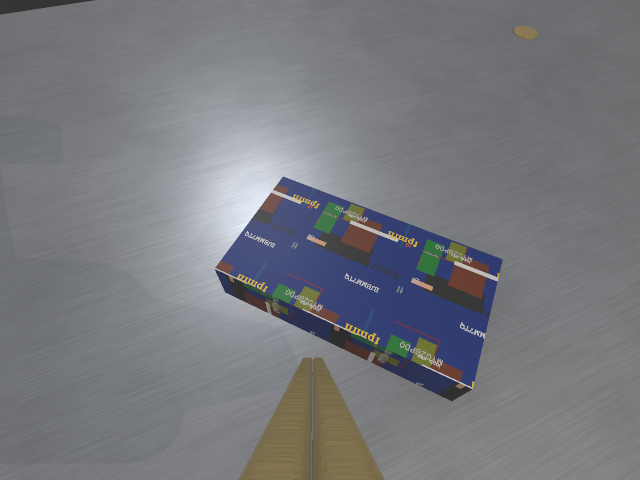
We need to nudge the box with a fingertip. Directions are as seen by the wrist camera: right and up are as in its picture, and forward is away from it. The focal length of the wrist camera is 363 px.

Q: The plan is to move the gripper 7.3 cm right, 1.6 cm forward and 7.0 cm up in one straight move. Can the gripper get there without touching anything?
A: No.
